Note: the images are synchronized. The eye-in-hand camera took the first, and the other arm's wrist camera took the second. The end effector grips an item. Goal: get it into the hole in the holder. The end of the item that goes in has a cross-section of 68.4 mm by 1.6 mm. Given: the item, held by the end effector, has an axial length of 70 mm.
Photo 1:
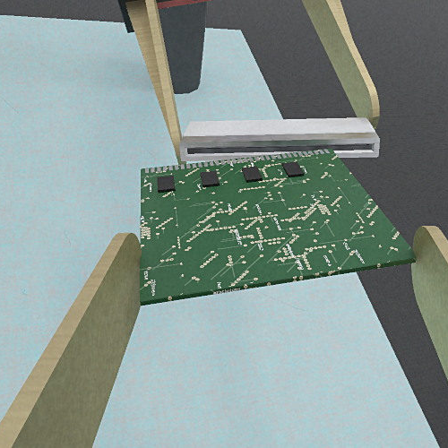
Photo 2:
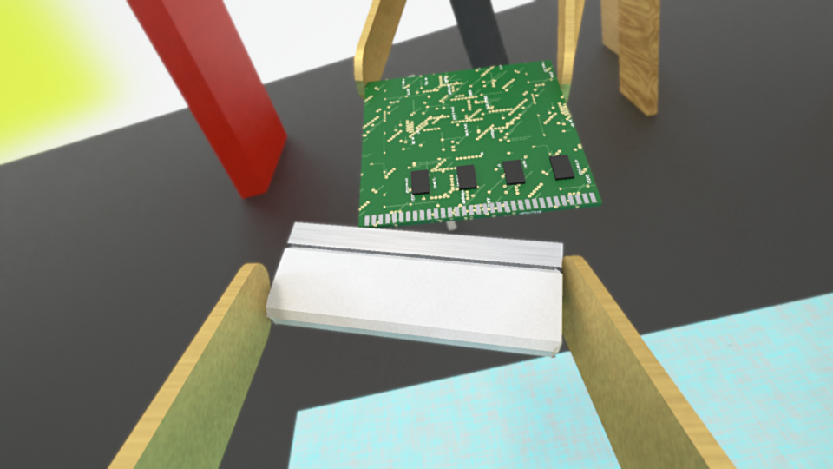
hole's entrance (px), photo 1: [279, 149]
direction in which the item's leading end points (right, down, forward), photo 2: [0.04, 0.79, -0.61]

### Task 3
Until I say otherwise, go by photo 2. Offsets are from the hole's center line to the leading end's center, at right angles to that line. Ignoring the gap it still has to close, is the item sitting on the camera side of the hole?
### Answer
Yes

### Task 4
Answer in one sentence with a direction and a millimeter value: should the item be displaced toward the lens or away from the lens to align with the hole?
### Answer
It should be displaced 1.9 mm away from the lens.

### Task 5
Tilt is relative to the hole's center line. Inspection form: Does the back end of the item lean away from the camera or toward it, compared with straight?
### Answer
The back end leans 6° away from the camera.

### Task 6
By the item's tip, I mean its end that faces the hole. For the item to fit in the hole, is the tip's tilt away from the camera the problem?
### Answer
No
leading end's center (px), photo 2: [478, 217]

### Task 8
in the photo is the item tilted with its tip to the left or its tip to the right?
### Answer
right

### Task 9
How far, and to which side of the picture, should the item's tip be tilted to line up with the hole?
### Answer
12° to the left
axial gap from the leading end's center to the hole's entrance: 9.1 mm
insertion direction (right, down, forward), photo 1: [-0.01, -0.44, 0.90]
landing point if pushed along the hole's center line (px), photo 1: [241, 151]

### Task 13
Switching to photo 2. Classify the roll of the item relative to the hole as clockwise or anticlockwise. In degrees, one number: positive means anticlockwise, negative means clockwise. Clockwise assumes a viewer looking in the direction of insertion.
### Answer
0
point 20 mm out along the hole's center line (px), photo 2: [433, 183]

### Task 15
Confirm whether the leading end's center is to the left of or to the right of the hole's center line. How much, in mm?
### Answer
right, 14.3 mm

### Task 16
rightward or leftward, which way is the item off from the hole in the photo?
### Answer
rightward
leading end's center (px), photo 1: [239, 160]
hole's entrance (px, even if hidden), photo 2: [422, 239]
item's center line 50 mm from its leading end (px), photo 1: [269, 236]
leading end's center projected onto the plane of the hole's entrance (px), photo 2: [474, 244]

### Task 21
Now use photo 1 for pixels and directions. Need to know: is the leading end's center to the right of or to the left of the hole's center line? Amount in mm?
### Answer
left, 14.3 mm

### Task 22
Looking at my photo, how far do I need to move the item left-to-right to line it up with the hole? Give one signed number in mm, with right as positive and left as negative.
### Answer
+14.3 mm

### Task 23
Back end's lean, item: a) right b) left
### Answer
a
